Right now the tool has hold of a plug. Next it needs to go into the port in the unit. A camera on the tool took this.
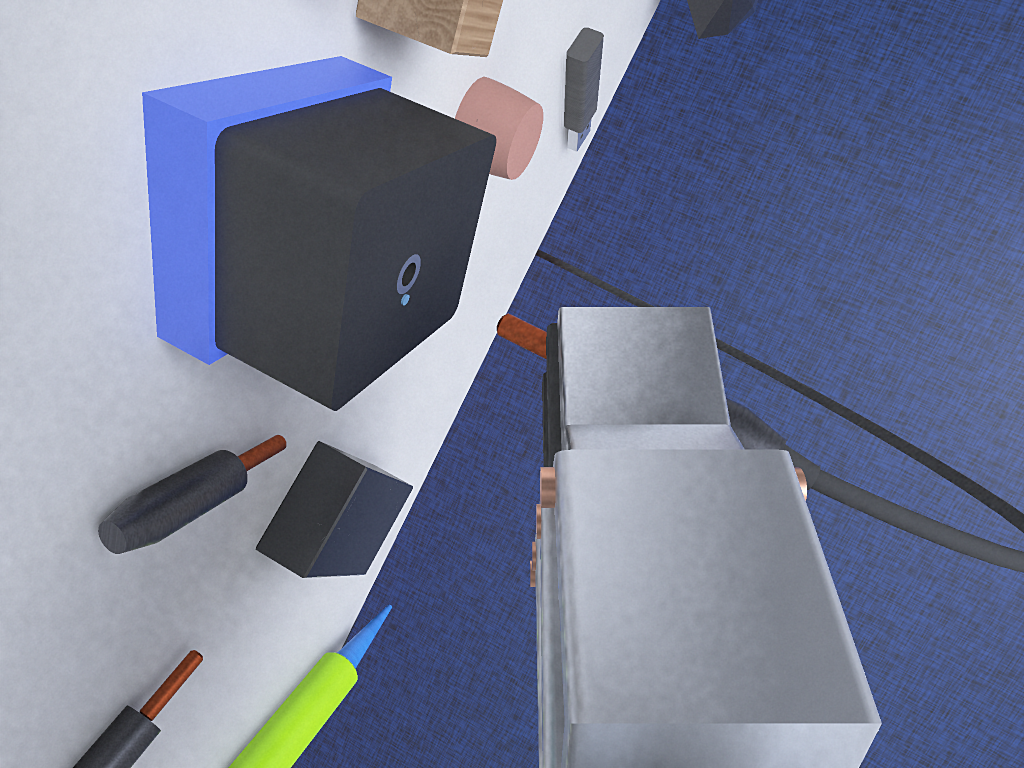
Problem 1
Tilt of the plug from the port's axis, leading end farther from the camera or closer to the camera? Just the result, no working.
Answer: farther
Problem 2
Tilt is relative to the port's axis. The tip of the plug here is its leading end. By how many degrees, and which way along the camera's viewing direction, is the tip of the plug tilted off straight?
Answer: 2.0° away from the camera
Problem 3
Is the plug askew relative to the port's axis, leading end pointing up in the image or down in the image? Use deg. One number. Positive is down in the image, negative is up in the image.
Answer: -0.8
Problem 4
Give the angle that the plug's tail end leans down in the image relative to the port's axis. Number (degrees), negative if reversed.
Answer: +0.8
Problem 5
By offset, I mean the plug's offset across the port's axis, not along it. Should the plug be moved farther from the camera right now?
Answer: No
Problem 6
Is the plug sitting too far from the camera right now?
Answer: Yes
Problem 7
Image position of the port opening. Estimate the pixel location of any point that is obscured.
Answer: (408, 274)
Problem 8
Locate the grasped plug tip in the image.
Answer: (500, 322)
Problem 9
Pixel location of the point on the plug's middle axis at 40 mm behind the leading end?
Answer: (725, 434)
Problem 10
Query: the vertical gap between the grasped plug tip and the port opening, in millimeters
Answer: 17.7 mm
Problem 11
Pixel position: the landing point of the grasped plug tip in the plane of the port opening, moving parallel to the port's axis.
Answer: (410, 279)
